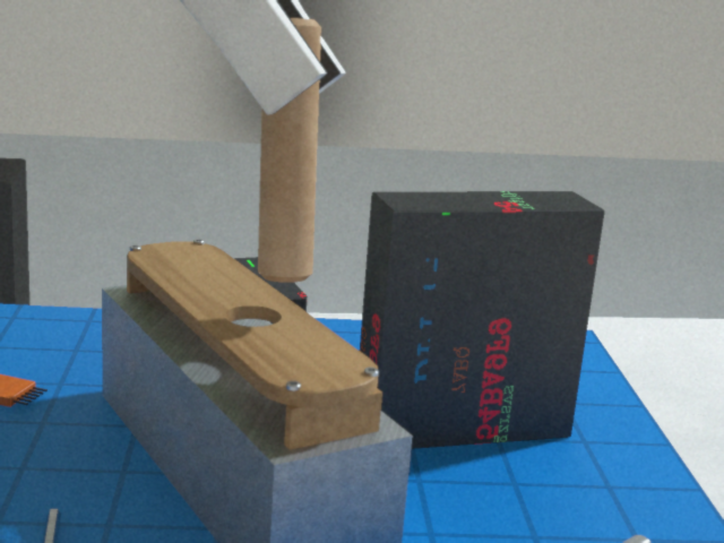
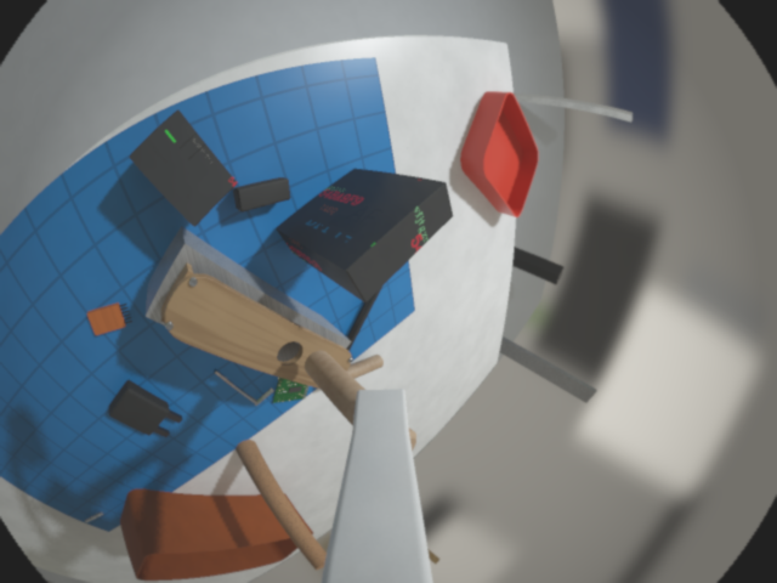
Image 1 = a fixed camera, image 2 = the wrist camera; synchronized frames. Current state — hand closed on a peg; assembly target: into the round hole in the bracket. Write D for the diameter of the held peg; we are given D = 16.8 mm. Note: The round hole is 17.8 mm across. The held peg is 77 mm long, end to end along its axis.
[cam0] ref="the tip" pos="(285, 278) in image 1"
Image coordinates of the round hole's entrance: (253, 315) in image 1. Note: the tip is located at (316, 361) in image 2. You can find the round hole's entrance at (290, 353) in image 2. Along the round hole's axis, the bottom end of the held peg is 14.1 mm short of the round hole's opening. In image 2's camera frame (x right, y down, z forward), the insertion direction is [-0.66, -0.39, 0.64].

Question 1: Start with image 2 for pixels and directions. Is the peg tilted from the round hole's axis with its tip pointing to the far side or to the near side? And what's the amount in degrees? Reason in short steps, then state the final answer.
Tip at (316, 361)
30 mm back along its center line: (342, 390)
If it were straight, that would be at (346, 393)
The difference has a component of 4.8 px to the near side
At about 1.06 px/mm, that's 4.8 / 1.06 = 4.5 mm
Its back end leans asin(4.5 / 30) = 9° that way, so its tip points to the far side
=> 9° to the far side

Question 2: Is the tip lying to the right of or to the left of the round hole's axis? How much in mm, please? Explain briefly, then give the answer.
Tip at (316, 361), round hole at (290, 353)
Gap along the axis ≈ 14.1 mm
Pushed straight in, it lands at (304, 348)
Its miss has a component of 14.2 px right
Scale that way ≈ 1.61 px/mm
Offset = 14.2 / 1.61 = 8.8 mm
=> 8.8 mm right

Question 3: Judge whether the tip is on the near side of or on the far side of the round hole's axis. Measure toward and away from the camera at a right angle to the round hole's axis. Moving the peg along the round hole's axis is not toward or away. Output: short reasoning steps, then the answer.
Image 2: tip at (316, 361), round hole at (290, 353)
Image 1: tip at (285, 278), round hole at (253, 315)
Let g be the gap along the axis, d the offset away from image 2's camera, and s the offset to the right in image 2
s ≈ 8.8 mm
In image 2 it looks 12.8 mm out along the axis: 0.7 g + 0.71 d - 0.03 s = 12.8
In image 1 it looks 11.8 mm out along the axis: 0.93 g - 0.36 d + 0.03 s = 11.8
Solving: g = 14.1 mm, d = 4.5 mm
=> Far side
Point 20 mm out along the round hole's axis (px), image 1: (255, 254)
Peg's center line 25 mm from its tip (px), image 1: (287, 196)
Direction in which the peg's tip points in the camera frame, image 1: [-0.04, 0.98, 0.19]
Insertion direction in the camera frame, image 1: [-0.07, 0.94, 0.33]
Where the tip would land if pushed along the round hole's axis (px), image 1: (282, 321)

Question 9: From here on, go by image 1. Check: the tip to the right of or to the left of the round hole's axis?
Right
